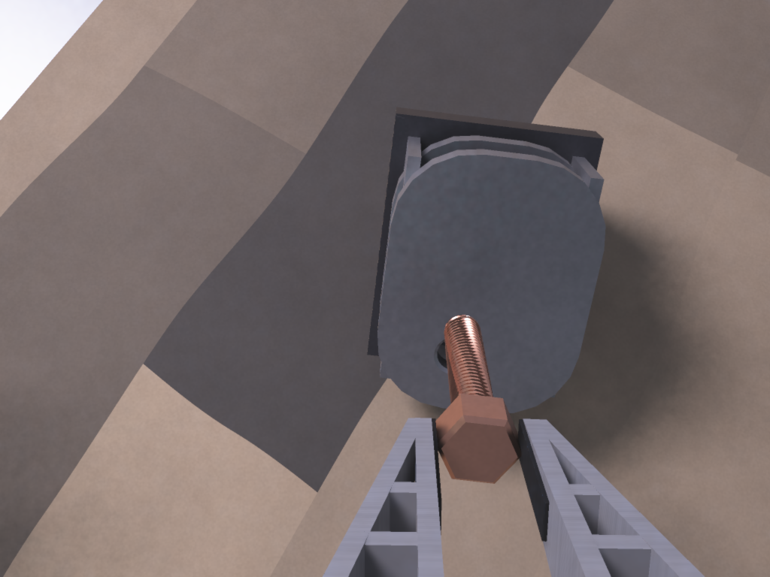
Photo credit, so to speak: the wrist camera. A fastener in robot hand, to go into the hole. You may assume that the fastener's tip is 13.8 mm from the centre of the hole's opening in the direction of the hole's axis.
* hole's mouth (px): [455, 355]
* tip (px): [462, 330]
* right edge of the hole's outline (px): [473, 353]
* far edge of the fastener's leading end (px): [464, 346]
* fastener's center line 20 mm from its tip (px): [468, 375]
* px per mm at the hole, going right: 4.2
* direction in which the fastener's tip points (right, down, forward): [0.03, -0.38, 0.92]
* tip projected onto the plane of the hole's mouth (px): [458, 305]
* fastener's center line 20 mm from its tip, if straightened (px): [468, 375]

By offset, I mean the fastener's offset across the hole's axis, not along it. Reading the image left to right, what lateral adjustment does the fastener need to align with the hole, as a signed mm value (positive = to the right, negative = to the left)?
-2.3 mm

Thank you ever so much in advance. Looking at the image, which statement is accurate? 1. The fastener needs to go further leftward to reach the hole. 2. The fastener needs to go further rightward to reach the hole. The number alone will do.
1

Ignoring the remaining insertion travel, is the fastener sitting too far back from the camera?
No.

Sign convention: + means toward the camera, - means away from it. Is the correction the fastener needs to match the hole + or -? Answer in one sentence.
The correction is -.
